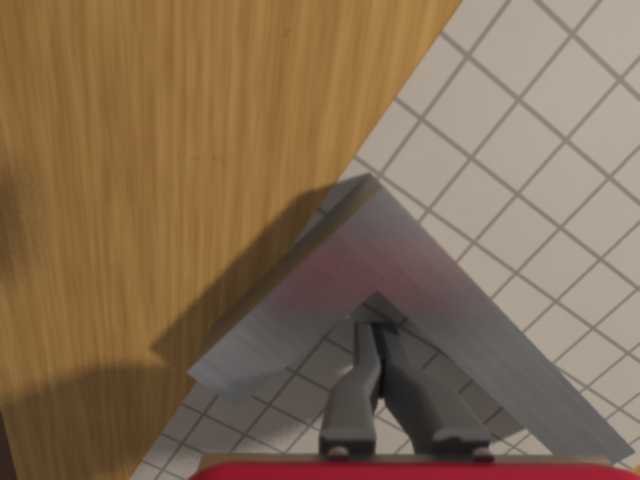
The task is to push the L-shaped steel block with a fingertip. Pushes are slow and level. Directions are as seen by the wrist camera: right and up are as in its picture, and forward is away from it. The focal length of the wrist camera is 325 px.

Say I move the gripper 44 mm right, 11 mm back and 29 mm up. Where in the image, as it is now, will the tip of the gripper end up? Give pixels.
[494, 274]

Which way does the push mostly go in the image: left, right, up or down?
right

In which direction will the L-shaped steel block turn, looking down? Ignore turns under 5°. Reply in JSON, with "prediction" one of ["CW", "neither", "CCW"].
{"prediction": "neither"}
